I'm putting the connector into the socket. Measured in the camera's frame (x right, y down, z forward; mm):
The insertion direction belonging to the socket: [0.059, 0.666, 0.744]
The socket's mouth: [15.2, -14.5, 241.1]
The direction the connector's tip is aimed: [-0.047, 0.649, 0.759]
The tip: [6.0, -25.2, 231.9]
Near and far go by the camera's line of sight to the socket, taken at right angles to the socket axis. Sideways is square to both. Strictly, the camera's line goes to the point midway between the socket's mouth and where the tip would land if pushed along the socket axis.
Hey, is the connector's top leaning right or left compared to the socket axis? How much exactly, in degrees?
right, 6 deg
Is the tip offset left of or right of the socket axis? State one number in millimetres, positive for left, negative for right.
8
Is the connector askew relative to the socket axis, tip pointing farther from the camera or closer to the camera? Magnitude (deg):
farther, 1 deg
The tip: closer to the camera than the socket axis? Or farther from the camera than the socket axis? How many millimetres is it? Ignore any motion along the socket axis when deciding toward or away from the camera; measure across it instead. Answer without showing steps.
farther, 2 mm
